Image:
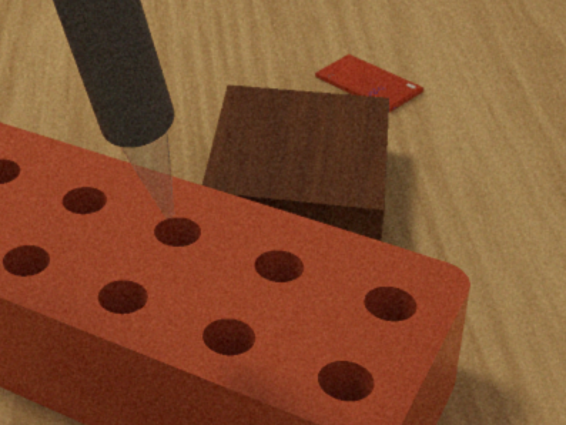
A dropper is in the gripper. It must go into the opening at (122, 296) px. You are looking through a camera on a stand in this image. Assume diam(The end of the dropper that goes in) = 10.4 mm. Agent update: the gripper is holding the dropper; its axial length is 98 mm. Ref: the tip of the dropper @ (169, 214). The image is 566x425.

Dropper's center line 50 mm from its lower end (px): (105, 25)
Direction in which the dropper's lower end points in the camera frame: [0.27, 0.71, 0.65]
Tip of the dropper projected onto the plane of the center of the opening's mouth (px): (171, 333)
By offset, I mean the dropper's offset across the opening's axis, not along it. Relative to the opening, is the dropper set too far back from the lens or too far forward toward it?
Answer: Too far forward toward the lens, 11.6 mm.
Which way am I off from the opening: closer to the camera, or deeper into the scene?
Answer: Closer to the camera.
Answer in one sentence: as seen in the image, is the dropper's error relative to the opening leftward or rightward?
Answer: Its error is rightward.
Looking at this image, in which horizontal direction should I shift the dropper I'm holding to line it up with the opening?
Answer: To the left.
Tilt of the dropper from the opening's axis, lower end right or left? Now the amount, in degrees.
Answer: Right, 12°
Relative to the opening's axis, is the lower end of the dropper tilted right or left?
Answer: Right
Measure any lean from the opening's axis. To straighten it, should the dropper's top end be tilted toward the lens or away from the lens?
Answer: Away from the lens, 11 degrees.
